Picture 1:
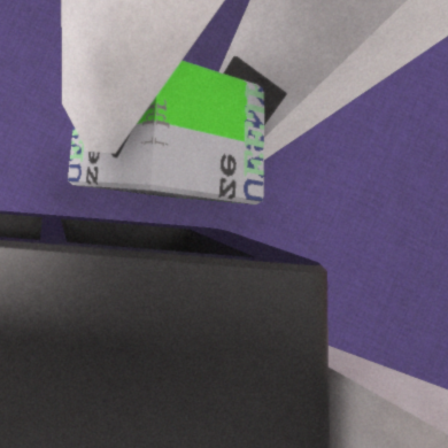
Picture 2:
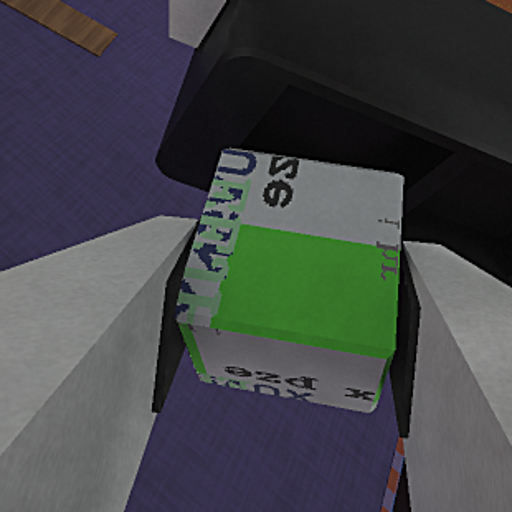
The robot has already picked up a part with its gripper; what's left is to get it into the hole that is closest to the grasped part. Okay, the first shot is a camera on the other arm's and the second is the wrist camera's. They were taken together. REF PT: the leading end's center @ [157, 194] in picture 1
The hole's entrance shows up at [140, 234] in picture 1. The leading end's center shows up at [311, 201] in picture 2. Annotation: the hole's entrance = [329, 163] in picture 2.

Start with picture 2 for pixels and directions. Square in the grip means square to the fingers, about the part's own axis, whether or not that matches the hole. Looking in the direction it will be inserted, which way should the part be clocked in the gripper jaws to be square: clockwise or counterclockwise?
Clockwise

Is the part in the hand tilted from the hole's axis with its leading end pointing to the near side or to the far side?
near side

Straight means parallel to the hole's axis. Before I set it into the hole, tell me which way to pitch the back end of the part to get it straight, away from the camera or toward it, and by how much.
Toward the camera by 2°

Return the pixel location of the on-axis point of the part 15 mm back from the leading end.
[295, 295]

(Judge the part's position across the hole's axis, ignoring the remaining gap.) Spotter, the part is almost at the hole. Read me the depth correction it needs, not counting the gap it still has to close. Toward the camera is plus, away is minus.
-2.1 mm

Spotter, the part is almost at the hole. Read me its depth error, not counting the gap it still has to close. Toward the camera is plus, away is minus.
+2.1 mm

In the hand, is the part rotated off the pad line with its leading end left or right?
right

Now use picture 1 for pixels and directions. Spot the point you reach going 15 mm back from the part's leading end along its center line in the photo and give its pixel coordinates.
[161, 125]

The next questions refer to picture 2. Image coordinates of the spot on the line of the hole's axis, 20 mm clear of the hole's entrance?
[319, 276]

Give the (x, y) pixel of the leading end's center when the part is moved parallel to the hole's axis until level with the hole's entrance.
[317, 155]

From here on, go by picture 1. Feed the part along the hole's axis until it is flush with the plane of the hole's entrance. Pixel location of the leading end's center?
[155, 236]

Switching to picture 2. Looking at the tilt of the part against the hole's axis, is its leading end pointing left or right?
right

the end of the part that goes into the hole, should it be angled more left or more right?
left

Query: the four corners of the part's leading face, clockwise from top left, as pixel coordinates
[230, 148], [397, 173], [381, 247], [241, 224]

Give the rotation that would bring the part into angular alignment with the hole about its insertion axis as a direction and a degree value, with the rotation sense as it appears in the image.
clockwise 26 deg

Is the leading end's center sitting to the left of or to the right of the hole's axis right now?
left

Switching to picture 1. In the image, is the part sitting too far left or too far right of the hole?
Right

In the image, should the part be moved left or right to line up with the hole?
Left
